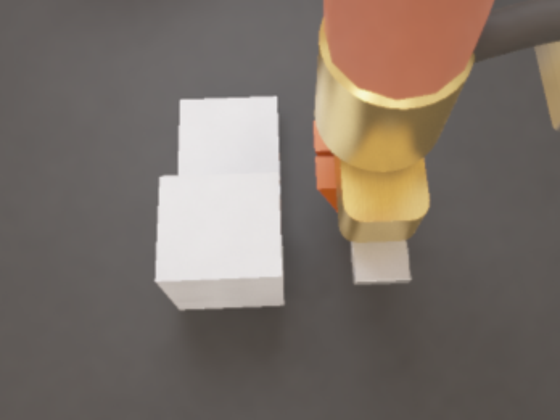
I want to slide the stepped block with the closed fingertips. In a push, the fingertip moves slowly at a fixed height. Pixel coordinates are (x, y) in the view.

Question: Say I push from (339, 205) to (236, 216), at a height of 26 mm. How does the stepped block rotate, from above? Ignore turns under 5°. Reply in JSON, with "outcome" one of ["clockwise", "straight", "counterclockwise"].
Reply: {"outcome": "straight"}
